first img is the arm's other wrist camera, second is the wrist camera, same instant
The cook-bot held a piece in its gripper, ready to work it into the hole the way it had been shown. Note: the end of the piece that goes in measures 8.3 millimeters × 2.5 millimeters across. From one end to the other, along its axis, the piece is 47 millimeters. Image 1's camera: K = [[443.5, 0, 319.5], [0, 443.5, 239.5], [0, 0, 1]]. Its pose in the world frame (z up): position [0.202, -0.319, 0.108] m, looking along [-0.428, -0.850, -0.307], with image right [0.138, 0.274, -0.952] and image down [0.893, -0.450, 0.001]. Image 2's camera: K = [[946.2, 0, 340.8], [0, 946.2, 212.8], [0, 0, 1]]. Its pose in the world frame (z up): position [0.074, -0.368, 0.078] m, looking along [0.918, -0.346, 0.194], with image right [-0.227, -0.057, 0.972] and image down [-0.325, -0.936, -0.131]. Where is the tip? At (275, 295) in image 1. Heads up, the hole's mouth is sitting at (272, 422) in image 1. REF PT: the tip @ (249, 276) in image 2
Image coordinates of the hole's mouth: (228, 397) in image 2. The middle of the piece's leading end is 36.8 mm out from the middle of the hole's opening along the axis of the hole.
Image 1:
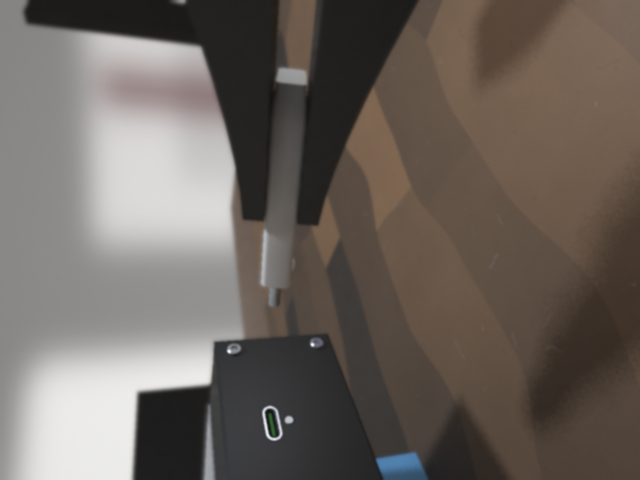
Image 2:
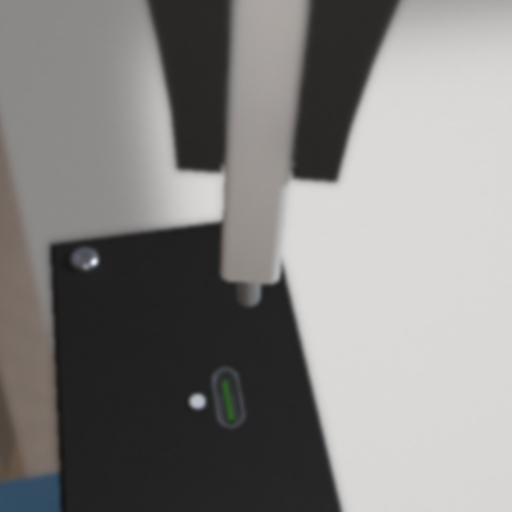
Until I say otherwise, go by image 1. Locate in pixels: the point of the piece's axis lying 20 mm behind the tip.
(281, 217)

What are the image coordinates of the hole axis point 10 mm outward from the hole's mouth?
(276, 397)

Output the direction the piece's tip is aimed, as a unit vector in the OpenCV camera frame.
[-0.11, 0.84, 0.54]

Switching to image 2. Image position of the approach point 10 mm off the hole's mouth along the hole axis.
(226, 360)

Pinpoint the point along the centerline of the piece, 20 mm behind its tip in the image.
(259, 148)

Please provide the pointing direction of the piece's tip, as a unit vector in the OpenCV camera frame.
[-0.12, 0.65, 0.75]

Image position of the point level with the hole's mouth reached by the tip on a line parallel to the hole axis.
(251, 432)

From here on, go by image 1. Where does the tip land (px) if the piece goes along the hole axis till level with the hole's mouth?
(259, 403)

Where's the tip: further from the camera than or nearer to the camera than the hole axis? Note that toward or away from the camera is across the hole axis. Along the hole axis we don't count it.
Further

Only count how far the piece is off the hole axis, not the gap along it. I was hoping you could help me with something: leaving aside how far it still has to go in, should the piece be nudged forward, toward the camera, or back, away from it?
forward

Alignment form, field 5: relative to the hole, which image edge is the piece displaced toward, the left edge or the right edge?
Left edge

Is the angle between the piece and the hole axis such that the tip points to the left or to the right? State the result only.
Right

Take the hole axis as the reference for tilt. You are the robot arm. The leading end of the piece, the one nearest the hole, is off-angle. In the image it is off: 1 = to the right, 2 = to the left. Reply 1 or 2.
1

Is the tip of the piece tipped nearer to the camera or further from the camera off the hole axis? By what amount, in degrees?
1.2° further

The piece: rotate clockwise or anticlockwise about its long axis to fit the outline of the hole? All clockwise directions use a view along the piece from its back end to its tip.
Anticlockwise

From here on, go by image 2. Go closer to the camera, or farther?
Farther.

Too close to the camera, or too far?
Too close.

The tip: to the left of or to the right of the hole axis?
Right

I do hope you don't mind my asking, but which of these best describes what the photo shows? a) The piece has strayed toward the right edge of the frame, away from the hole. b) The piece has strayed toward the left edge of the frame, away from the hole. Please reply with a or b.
a
